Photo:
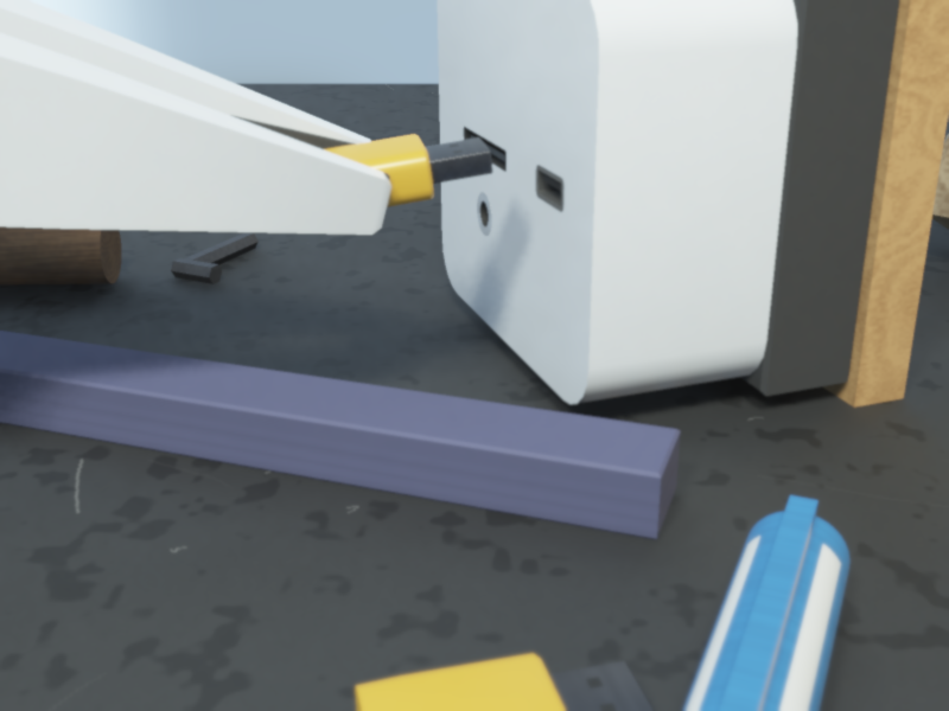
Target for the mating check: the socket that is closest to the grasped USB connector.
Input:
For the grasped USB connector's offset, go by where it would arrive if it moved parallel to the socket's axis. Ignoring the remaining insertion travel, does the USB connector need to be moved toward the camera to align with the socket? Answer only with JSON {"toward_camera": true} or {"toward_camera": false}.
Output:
{"toward_camera": false}
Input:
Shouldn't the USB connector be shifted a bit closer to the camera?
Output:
No
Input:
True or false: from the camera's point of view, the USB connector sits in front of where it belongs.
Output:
True
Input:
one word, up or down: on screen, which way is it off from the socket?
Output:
up
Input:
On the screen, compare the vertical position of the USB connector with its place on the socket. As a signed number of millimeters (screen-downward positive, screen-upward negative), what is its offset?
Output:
-7.5 mm
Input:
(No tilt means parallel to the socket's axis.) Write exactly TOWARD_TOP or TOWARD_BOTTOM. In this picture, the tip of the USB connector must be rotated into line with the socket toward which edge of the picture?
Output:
TOWARD_BOTTOM
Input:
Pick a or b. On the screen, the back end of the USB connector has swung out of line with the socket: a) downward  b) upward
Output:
a
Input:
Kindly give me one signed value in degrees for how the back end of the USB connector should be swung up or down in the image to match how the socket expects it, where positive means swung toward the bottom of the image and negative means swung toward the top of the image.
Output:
-4.5°
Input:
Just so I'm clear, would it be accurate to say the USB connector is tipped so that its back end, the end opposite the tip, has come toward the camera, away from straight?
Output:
No
